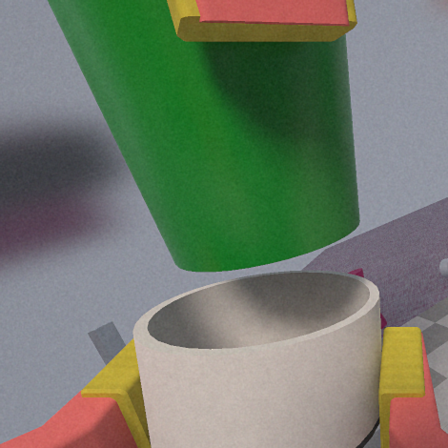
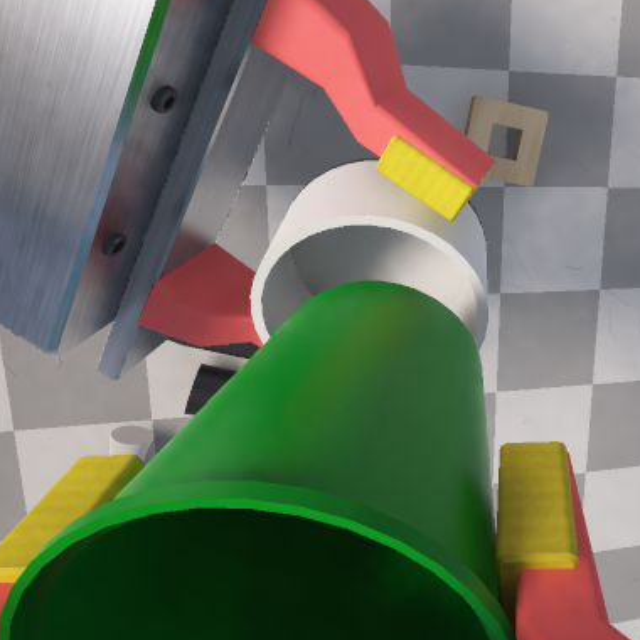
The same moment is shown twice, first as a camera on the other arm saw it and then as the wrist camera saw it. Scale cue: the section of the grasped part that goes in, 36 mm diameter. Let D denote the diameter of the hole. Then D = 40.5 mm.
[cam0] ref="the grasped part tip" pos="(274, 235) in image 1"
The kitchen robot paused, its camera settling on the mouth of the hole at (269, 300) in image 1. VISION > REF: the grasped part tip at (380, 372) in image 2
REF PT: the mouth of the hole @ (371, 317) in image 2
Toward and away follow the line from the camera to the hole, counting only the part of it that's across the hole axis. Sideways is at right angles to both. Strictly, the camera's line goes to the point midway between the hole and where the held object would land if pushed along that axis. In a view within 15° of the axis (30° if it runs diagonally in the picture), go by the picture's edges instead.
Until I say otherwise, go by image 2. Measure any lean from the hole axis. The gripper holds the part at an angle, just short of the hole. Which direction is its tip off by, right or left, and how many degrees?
Right, 6 degrees
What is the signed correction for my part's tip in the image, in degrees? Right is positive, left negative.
-6°
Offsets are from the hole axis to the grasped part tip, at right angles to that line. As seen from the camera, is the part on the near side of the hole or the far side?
far
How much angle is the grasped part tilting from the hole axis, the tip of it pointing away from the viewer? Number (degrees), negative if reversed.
8
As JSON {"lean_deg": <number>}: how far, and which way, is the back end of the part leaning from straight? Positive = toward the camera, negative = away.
{"lean_deg": 8}
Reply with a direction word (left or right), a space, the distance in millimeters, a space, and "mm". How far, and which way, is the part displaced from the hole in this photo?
right 3.5 mm
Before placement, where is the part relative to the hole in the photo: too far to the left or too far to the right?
It's too far to the right.
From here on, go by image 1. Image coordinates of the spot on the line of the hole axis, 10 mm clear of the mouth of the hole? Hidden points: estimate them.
(264, 251)
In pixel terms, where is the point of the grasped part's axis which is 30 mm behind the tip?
(234, 81)
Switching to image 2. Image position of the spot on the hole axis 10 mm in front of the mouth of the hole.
(363, 352)
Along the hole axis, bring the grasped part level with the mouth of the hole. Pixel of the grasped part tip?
(388, 327)
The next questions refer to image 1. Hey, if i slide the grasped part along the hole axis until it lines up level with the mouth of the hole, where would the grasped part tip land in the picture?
(279, 293)
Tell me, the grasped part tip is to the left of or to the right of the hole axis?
right
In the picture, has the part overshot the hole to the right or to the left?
It has overshot to the right.
